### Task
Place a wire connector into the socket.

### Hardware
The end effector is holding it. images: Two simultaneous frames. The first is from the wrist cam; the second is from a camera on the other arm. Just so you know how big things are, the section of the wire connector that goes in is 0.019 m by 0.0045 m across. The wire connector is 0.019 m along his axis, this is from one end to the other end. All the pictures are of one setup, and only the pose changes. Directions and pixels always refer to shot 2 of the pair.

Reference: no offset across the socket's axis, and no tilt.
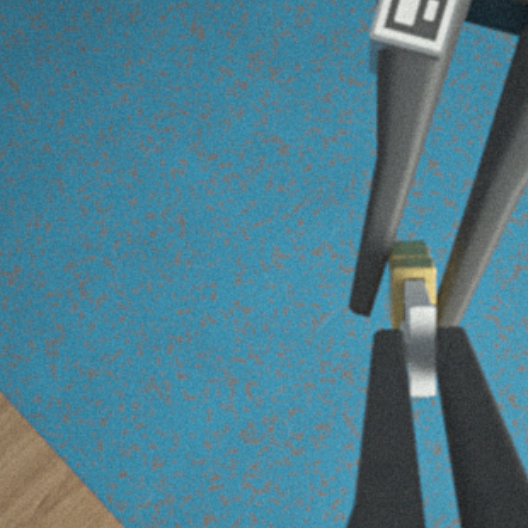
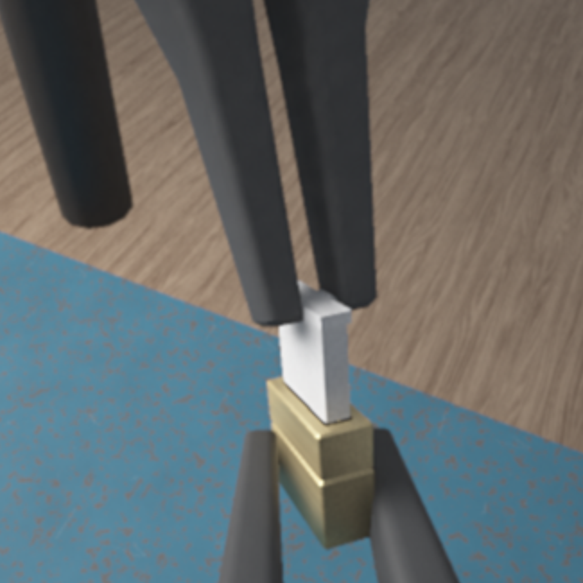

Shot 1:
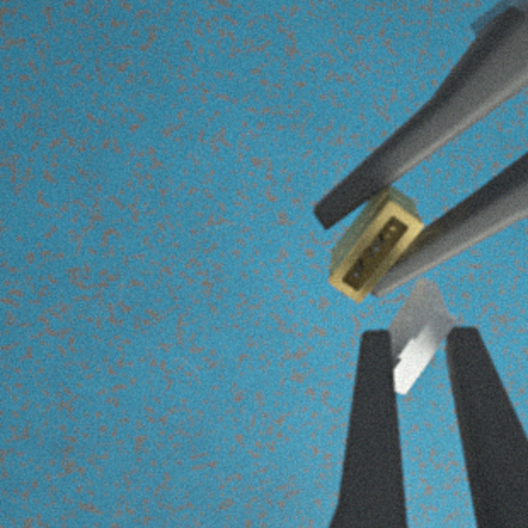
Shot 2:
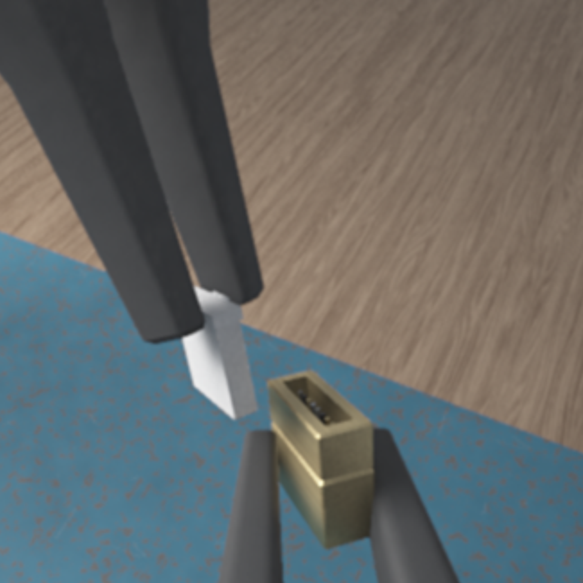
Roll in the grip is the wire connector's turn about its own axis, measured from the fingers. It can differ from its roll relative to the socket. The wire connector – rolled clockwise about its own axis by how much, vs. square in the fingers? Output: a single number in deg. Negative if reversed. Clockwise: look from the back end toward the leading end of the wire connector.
31.2
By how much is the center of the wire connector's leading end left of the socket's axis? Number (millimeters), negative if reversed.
16
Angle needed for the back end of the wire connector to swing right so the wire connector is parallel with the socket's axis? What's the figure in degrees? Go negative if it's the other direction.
4.3
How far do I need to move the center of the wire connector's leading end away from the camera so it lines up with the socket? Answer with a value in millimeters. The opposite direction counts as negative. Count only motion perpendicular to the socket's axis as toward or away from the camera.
-2
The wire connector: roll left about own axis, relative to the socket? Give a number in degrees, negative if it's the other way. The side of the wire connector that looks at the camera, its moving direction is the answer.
-8.4
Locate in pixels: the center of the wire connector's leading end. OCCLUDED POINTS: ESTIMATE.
(224, 397)
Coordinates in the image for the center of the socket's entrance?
(314, 398)
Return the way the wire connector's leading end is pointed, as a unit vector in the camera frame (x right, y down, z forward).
[0.20, 0.89, 0.41]

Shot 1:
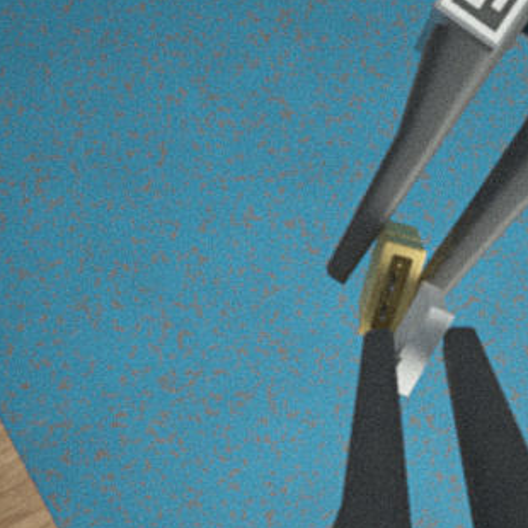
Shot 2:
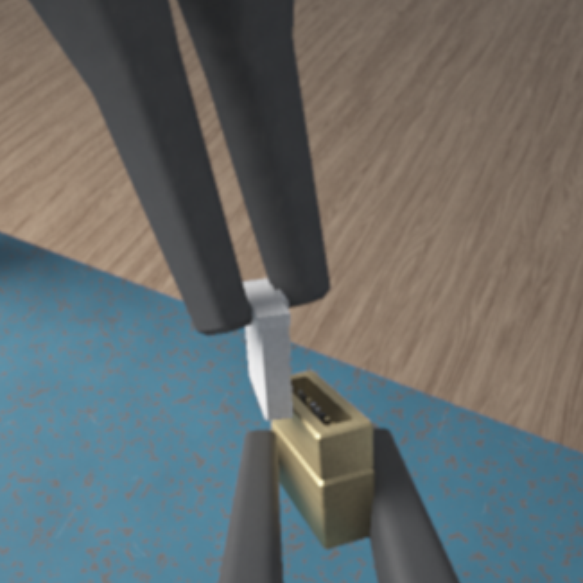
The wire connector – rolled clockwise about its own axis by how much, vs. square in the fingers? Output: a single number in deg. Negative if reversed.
27.9
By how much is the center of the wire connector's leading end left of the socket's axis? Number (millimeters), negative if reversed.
8
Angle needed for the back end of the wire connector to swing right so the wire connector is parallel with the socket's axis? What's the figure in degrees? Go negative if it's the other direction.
-1.5
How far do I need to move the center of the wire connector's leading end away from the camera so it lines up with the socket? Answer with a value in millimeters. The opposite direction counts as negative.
-2
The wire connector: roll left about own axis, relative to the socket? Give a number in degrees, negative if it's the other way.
9.8
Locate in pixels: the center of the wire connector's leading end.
(269, 395)
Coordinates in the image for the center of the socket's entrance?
(314, 398)
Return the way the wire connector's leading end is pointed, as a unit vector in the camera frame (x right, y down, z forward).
[0.10, 0.89, 0.44]

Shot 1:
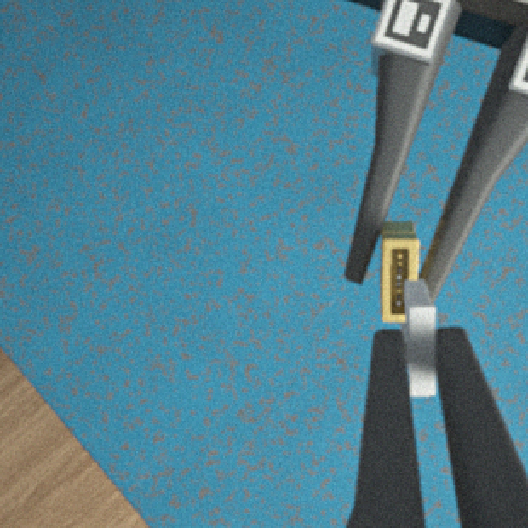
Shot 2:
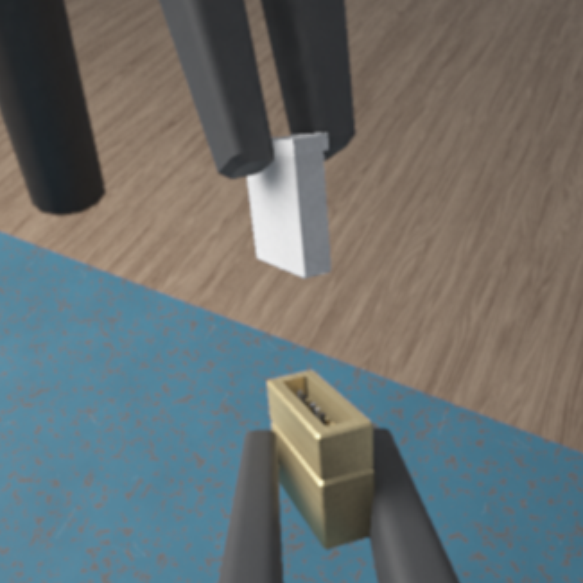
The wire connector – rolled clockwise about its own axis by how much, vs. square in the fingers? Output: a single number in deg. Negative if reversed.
0.0
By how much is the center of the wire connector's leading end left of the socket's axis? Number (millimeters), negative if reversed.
2
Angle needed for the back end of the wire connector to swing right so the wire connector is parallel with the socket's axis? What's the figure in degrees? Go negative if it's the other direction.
1.3
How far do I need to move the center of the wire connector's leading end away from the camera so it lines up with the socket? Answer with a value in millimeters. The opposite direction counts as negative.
1
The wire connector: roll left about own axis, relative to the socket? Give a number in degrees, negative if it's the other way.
-2.5
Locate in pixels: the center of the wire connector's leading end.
(291, 265)
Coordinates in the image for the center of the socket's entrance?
(314, 398)
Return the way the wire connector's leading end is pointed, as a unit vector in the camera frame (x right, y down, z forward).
[0.15, 0.90, 0.41]

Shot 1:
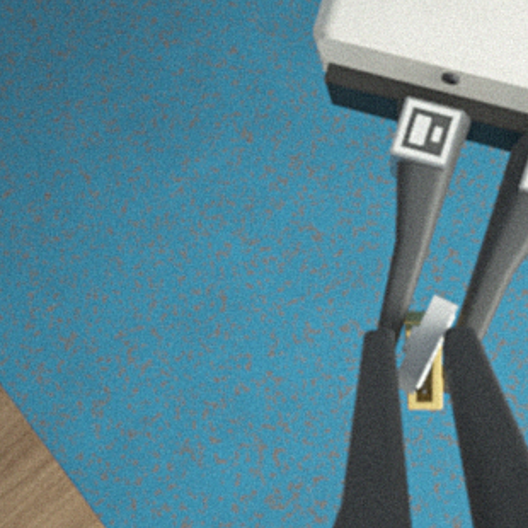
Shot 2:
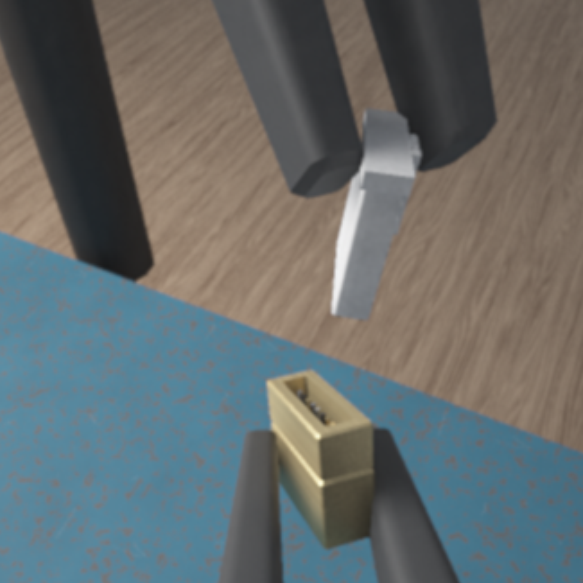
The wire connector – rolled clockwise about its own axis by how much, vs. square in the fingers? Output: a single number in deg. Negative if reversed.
28.9
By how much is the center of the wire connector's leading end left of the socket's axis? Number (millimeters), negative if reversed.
-6
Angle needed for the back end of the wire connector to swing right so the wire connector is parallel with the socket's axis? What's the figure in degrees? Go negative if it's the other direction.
-13.3
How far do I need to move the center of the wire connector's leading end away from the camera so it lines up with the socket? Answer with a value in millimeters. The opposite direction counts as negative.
13
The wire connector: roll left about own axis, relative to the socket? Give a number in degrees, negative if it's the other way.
26.8
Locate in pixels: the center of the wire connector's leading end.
(351, 279)
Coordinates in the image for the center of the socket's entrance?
(314, 398)
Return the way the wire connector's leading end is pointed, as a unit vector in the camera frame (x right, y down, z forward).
[-0.06, 0.73, 0.68]
